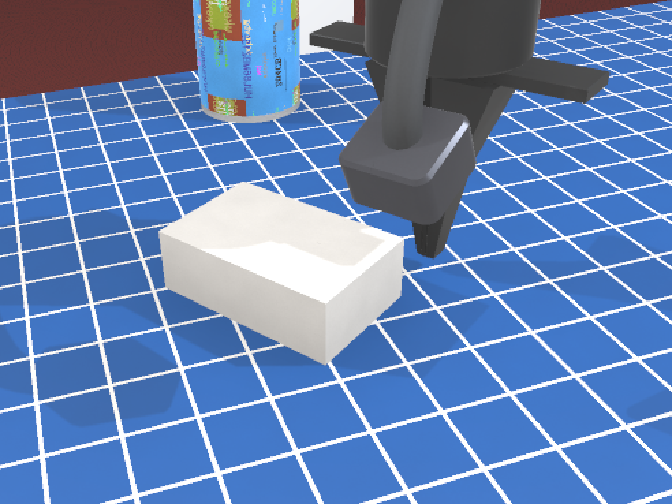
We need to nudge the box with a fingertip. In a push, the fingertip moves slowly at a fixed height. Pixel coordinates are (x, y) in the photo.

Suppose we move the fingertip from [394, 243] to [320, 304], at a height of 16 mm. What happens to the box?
It slides, and turns clockwise by about 40° (seen from above).

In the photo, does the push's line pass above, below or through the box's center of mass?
Below it

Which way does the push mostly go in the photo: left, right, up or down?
left
